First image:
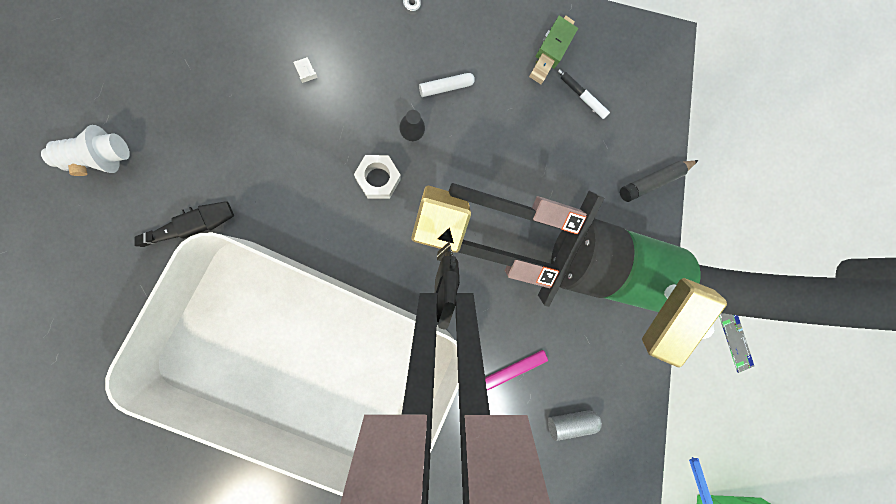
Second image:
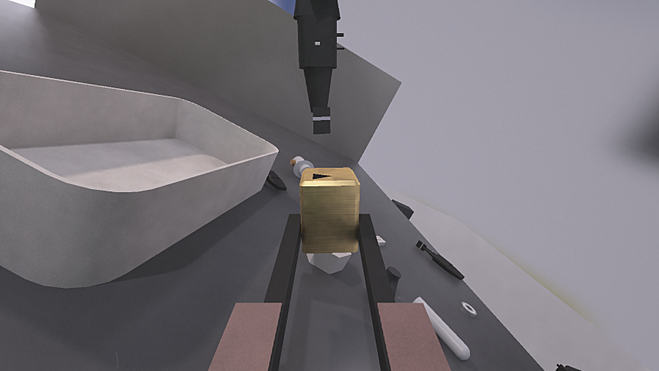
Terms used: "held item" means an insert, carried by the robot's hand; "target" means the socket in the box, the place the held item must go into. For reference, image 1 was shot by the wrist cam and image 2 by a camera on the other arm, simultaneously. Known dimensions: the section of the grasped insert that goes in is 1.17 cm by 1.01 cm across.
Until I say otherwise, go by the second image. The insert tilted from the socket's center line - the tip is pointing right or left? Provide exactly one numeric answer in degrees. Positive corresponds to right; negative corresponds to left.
0.2
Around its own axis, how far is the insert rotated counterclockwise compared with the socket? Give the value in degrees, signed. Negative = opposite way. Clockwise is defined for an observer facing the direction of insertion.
0.0
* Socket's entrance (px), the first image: x=446, y=236
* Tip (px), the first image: x=446, y=249
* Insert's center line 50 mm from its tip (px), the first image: x=446, y=282
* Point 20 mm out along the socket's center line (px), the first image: x=446, y=246
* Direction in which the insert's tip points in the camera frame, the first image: [0.00, -0.38, 0.92]
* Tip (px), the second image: x=319, y=133
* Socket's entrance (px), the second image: x=319, y=176
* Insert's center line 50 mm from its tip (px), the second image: x=317, y=40
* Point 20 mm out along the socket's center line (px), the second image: x=318, y=144
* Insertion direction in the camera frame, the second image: [0.00, 0.96, 0.29]
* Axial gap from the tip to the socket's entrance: 26.5 mm
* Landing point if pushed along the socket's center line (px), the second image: x=319, y=176
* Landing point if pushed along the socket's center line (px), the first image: x=446, y=236
